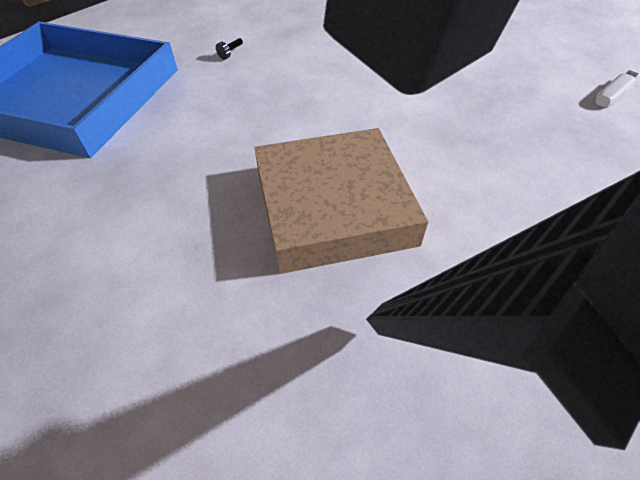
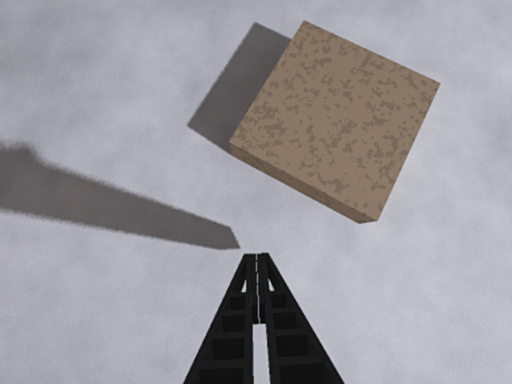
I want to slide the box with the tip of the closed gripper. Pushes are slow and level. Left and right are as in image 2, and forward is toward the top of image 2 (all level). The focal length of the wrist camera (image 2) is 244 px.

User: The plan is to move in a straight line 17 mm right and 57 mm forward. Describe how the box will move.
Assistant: It slides, and turns clockwise by about 10° (seen from above).

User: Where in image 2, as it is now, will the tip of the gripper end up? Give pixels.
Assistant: (288, 152)

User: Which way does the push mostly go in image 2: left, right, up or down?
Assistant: up

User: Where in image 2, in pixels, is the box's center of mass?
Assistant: (331, 121)
